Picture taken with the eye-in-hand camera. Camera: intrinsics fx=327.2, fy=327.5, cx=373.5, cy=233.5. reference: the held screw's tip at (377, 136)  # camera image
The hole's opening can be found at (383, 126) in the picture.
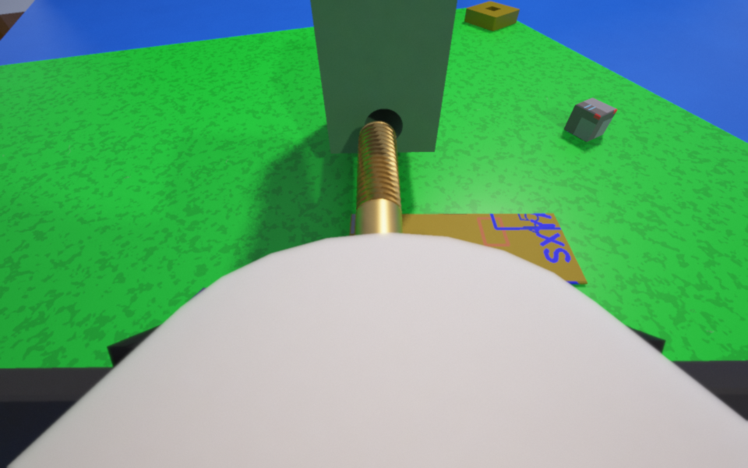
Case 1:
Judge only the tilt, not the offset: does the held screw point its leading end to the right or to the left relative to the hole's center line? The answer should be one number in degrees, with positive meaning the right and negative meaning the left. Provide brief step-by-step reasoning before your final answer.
Leading end at (377, 136)
50 mm back along its center line: (379, 230)
If it were straight, that would be at (379, 224)
The difference has a component of 0.5 px to the left
At about 3.09 px/mm, that's 0.5 / 3.09 = 0.2 mm
Its rear end leans asin(0.2 / 50) = 0° that way
Answer: 0
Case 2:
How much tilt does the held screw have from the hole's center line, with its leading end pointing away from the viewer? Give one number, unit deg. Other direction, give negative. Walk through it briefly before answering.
Leading end at (377, 136)
50 mm back along its center line: (379, 230)
If it were straight, that would be at (379, 224)
The difference has a component of 6.4 px away from the viewer
At about 2.06 px/mm, that's 6.4 / 2.06 = 3.1 mm
Its rear end leans asin(3.1 / 50) = 4° that way, so its leading end points toward the viewer
Answer: -4
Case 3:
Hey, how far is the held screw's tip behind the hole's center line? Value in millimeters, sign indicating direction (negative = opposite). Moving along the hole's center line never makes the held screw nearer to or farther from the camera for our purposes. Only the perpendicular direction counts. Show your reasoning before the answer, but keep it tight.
Leading end at (377, 136), hole at (383, 126)
Gap along the axis ≈ 10.7 mm
Pushed straight in, it lands at (376, 122)
Its miss has a component of 4.1 px toward the viewer
Scale that way ≈ 2.04 px/mm
Offset = 4.1 / 2.04 = 2.0 mm
Answer: -2.0
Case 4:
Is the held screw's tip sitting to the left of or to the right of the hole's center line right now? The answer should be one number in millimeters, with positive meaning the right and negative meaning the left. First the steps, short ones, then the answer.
Leading end at (377, 136), hole at (383, 126)
Gap along the axis ≈ 10.7 mm
Pushed straight in, it lands at (376, 122)
Its miss has a component of 6.6 px to the left
Scale that way ≈ 2.25 px/mm
Offset = 6.6 / 2.25 = 2.9 mm
Answer: -2.9
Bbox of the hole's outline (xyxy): [364, 108, 402, 143]
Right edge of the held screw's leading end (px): (394, 135)
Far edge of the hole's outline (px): (384, 143)
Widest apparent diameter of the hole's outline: 38 px
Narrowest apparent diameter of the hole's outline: 34 px
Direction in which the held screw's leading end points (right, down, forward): [-0.01, -0.80, 0.61]
